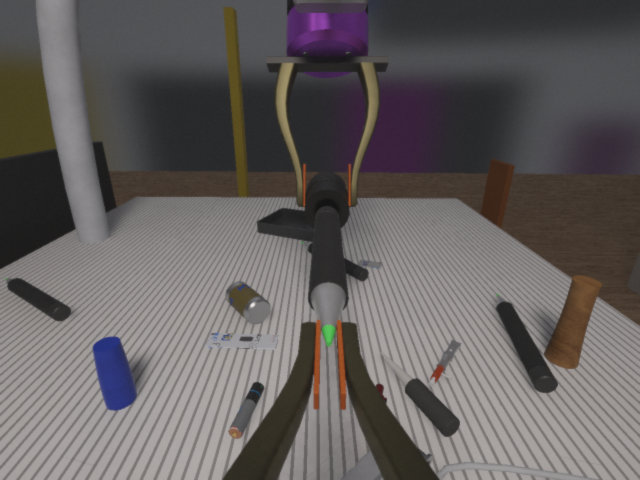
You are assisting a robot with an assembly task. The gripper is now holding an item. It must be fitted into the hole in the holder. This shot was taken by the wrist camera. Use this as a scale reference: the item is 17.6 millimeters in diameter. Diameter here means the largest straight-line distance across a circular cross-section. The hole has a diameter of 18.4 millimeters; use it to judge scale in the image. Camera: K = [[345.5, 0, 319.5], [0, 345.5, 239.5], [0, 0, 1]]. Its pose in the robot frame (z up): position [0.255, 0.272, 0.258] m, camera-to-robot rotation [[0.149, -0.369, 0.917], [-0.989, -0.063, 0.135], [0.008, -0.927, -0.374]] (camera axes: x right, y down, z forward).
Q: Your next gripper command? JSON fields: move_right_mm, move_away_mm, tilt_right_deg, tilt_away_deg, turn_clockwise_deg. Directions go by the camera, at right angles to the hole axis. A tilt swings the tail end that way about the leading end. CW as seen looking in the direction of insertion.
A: {"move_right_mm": 0.0, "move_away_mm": 0.0, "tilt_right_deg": 0, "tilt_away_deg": 0, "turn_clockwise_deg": 0}

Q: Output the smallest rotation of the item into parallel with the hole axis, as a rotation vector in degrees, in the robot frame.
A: [0, 0, 0]

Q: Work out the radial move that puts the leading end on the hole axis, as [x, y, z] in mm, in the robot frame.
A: [0.0, 0.0, 0.0]
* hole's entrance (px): x=326, y=211
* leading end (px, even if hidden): x=327, y=217
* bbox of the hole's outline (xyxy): [315, 200, 338, 222]
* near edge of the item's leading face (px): x=326, y=207
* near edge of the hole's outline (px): x=326, y=200
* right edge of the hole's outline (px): x=338, y=211
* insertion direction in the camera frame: [0.01, -0.36, 0.93]
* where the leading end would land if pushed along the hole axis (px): x=326, y=211
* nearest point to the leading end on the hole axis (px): x=327, y=217
